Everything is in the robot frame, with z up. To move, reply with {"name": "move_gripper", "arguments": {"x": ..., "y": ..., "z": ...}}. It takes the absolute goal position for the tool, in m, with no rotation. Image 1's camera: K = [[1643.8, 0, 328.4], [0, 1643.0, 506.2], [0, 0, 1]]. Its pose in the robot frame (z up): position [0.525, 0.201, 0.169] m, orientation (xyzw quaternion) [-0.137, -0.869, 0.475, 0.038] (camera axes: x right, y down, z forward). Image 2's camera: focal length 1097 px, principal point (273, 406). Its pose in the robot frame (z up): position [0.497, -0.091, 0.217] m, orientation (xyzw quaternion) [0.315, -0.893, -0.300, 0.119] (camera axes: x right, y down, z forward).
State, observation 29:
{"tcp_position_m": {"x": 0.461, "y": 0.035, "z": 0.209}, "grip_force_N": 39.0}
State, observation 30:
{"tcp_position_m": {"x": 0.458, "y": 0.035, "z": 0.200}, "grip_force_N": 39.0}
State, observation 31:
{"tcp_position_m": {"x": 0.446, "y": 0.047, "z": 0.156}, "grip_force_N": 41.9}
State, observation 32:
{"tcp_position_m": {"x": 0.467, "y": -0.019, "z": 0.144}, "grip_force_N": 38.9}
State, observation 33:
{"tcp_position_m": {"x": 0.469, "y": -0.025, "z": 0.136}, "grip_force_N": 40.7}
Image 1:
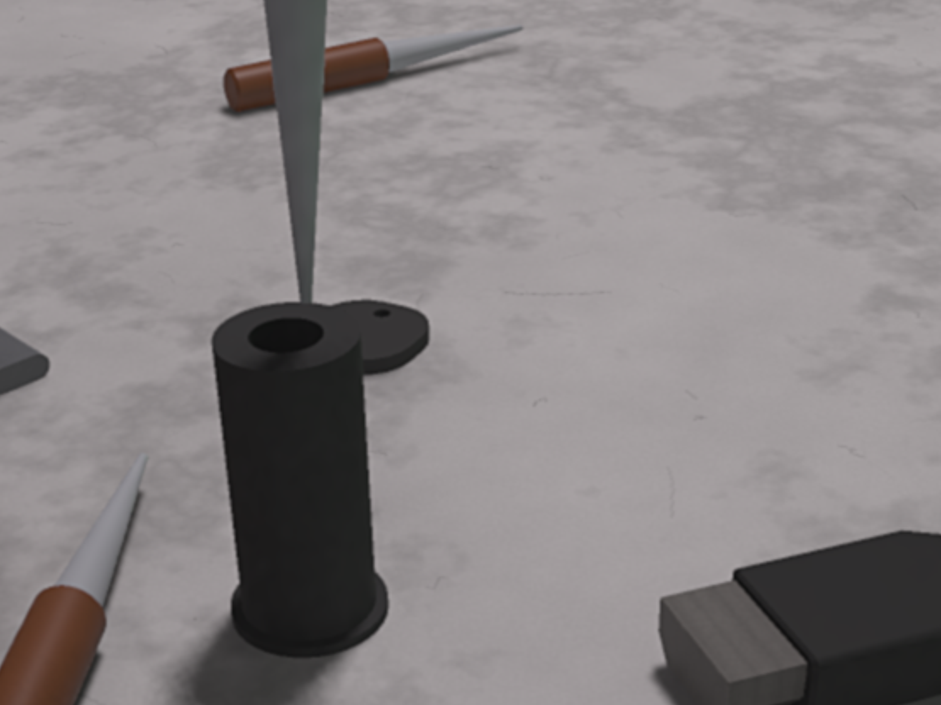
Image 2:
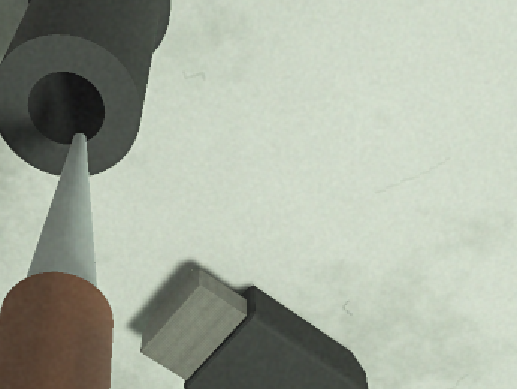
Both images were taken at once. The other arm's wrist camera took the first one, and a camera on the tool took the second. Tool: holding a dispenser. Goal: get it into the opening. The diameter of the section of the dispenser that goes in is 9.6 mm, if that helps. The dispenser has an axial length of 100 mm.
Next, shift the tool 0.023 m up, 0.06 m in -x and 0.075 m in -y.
{"name": "move_gripper", "arguments": {"x": 0.409, "y": -0.100, "z": 0.159}}
